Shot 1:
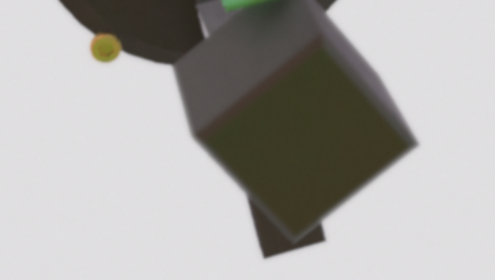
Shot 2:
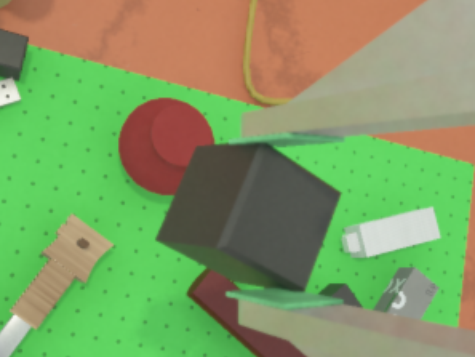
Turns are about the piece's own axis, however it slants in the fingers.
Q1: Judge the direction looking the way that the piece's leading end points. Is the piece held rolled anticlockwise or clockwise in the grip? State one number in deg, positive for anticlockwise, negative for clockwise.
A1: -26

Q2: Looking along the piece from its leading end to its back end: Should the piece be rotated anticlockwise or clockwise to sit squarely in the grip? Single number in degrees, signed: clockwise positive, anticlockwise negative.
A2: 26
